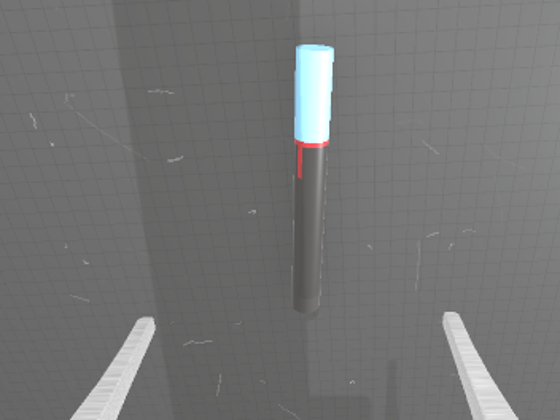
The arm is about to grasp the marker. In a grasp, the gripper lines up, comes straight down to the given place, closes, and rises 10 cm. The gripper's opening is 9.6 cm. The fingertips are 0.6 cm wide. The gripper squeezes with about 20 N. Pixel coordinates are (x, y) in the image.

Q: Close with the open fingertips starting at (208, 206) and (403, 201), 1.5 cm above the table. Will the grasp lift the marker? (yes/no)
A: no
